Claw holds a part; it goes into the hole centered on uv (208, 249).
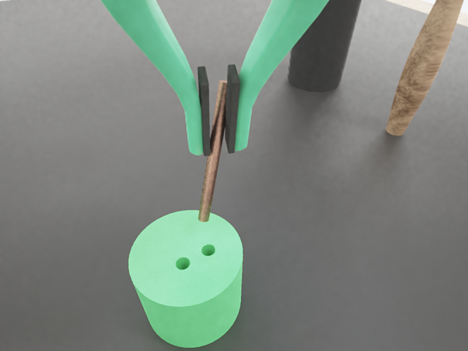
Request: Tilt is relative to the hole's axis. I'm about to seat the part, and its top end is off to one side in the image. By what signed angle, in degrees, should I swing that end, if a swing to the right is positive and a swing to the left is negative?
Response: -12.3°

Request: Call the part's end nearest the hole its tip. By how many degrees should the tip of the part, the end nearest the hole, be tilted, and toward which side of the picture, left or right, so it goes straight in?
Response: 12.3° to the right

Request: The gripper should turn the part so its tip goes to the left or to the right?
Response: So the tip goes to the right.

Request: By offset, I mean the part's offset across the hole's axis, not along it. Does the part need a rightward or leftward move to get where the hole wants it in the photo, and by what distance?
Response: Rightward, 0.7 mm

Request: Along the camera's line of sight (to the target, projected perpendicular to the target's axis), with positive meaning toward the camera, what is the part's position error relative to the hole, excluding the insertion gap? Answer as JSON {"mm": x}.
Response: {"mm": -5.9}

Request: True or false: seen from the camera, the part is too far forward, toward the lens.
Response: False

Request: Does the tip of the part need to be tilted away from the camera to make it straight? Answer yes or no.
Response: yes

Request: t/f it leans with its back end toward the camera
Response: false

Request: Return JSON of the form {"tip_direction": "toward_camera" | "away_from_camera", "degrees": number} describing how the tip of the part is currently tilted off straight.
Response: {"tip_direction": "toward_camera", "degrees": 15.4}
